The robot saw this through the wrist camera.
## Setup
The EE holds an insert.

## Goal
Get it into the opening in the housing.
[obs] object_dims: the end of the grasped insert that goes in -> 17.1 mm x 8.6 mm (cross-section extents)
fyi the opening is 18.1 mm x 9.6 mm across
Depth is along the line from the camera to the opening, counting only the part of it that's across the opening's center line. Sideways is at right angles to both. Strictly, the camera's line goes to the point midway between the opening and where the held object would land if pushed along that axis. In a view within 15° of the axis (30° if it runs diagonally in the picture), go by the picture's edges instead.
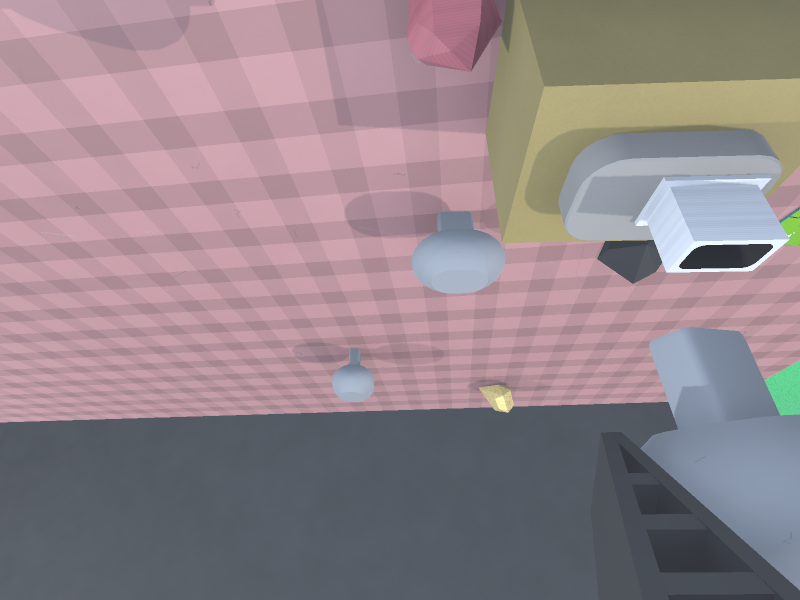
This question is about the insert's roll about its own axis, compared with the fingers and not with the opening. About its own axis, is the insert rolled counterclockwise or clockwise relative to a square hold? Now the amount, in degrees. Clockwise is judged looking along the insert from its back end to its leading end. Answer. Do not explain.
Clockwise, 23°

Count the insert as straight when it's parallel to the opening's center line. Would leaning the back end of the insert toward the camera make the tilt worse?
No

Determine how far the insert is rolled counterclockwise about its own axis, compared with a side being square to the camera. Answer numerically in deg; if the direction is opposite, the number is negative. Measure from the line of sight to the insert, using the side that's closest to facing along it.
30

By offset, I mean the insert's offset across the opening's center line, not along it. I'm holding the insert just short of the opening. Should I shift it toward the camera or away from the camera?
I should shift it away from the camera.

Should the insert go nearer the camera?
No

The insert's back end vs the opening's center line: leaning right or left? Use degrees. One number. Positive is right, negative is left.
0

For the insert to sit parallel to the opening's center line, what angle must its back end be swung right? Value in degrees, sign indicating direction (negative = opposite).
0

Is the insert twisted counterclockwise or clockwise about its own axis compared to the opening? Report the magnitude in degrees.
Clockwise, 25°

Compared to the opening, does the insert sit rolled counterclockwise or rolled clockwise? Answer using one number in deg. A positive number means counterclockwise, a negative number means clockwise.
-25

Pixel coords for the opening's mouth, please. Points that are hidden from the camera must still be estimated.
[724, 256]

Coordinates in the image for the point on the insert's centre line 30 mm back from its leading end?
[767, 517]

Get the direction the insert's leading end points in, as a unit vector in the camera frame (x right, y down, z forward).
[-0.10, -0.91, 0.41]

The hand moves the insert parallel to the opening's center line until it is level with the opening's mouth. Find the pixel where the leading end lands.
[652, 227]

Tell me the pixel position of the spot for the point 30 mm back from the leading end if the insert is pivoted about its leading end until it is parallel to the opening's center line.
[764, 518]
